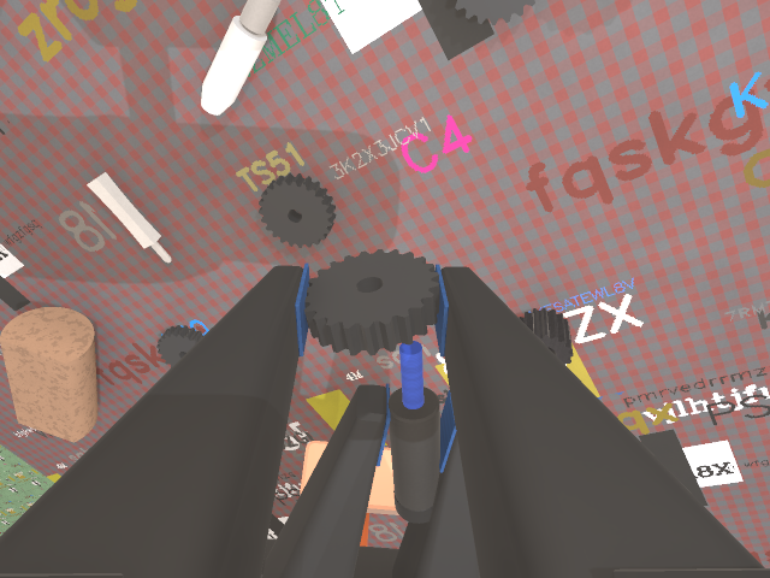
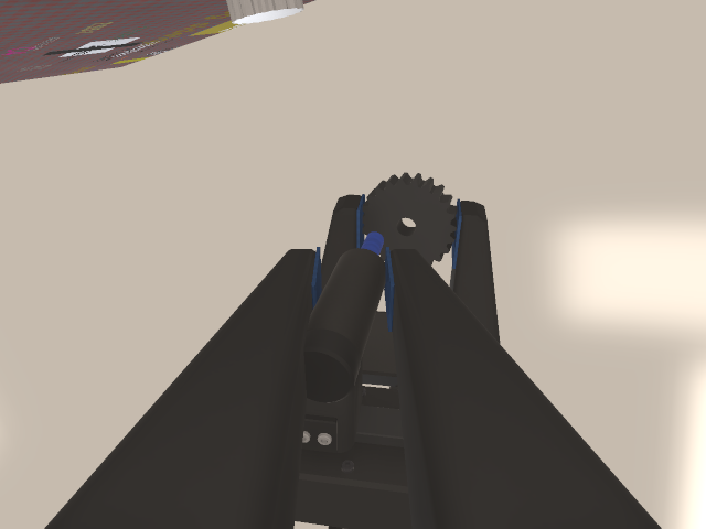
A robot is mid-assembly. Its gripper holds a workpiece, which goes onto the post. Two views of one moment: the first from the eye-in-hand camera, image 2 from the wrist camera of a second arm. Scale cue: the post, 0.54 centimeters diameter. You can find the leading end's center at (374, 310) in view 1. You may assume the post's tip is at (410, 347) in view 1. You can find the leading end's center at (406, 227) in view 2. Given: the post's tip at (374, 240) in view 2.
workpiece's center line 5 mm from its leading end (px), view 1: (371, 292)
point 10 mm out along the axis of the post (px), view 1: (409, 312)
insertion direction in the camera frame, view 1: [0.06, 0.85, 0.53]
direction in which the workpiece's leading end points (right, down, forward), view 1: [0.15, 0.82, 0.55]
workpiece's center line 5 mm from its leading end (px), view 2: (409, 220)
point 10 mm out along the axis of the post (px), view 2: (380, 225)
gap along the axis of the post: 11.2 mm
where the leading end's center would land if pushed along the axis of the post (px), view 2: (401, 243)
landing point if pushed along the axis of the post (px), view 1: (378, 350)

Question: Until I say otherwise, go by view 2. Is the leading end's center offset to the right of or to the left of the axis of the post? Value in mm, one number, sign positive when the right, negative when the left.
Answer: 7.4

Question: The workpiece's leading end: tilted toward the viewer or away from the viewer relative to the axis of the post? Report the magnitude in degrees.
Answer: 0 degrees

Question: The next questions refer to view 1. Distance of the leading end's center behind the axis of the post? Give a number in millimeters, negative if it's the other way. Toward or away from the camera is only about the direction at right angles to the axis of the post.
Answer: -0.2
